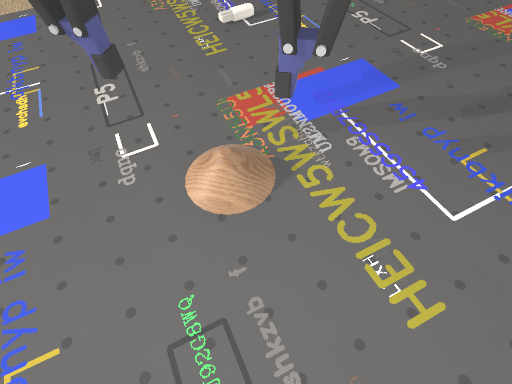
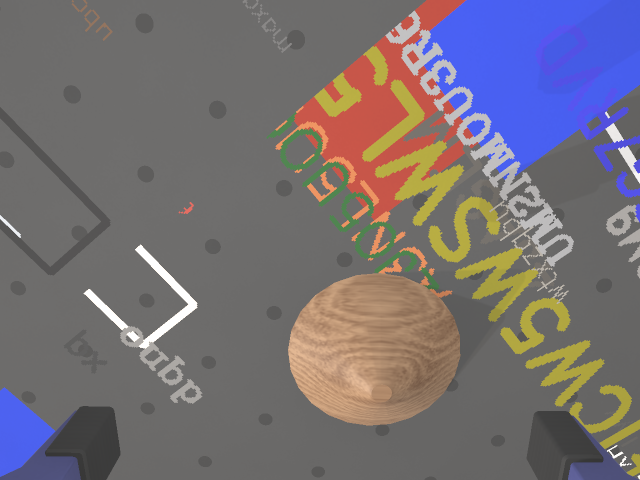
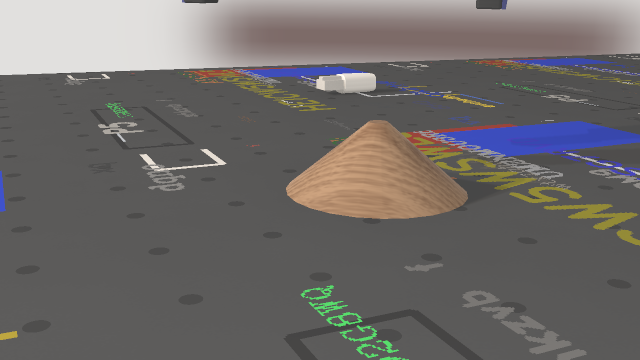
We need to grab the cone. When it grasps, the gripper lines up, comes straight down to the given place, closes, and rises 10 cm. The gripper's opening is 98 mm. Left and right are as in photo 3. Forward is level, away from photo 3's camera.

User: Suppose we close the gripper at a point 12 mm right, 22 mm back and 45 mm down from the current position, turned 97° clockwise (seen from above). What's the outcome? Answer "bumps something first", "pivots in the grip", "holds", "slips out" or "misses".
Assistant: slips out
